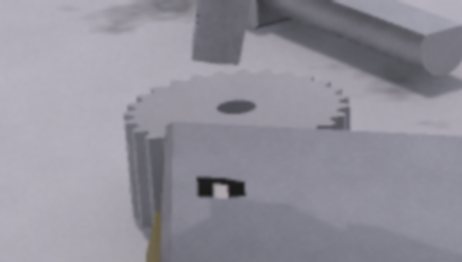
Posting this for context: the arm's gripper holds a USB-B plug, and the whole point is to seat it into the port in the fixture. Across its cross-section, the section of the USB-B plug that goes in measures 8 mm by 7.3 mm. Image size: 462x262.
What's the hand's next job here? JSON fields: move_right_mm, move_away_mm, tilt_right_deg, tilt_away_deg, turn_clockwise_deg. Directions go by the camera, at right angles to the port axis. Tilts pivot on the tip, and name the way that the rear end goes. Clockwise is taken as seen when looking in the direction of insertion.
{"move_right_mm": 2.2, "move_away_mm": 0.0, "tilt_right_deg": -6, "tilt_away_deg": 0, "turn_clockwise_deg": 0}
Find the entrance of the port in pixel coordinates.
(221, 187)
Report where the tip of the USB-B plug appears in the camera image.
(215, 56)
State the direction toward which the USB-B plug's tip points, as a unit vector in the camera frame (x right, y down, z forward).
[-0.16, 0.85, 0.50]
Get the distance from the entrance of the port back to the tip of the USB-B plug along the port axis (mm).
21.3 mm
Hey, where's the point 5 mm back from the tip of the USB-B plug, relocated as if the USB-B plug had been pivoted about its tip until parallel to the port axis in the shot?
(217, 23)
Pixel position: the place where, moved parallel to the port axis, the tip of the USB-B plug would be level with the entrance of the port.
(206, 187)
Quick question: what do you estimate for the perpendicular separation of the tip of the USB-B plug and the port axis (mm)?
2.2 mm
